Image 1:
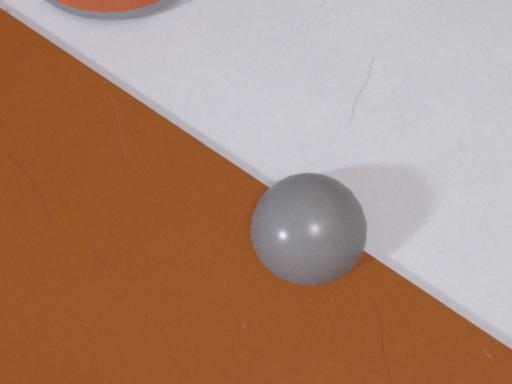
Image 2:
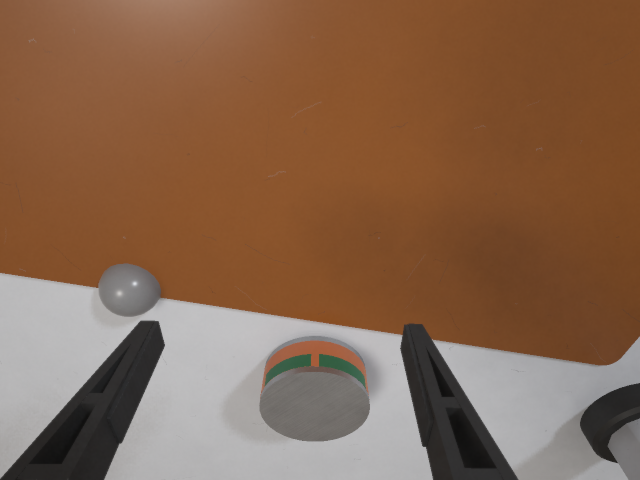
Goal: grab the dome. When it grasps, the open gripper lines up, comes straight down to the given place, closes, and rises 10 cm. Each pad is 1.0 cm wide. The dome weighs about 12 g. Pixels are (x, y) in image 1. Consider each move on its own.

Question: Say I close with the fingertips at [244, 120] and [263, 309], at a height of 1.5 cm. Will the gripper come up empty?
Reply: Yes

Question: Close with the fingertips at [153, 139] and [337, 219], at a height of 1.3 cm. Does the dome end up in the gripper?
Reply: No
